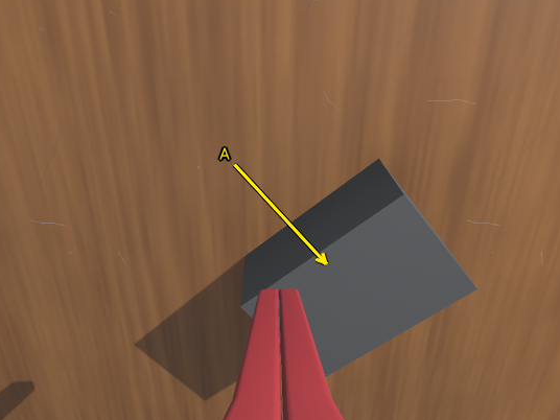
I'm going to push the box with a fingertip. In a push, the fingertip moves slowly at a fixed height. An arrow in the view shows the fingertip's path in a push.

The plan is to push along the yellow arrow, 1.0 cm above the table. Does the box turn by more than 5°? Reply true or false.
true
